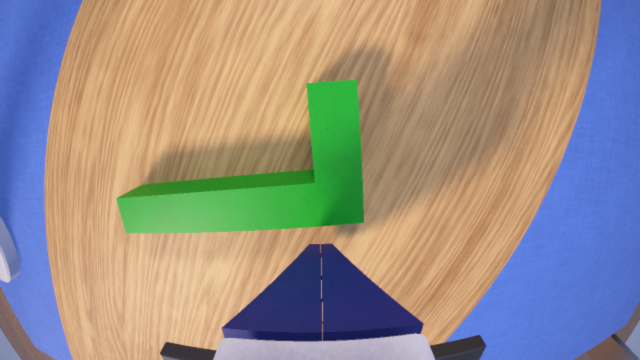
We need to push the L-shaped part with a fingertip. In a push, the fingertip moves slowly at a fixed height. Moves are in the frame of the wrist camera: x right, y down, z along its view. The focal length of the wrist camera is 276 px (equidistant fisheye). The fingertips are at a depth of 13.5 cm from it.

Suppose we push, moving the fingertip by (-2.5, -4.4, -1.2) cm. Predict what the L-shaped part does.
It slides, and turns counterclockwise by about 25° (seen from above).

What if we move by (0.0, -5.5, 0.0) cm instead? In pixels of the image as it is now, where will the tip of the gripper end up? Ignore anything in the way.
(321, 148)

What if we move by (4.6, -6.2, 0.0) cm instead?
(410, 135)

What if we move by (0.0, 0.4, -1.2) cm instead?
(321, 273)

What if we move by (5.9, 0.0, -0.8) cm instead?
(438, 258)
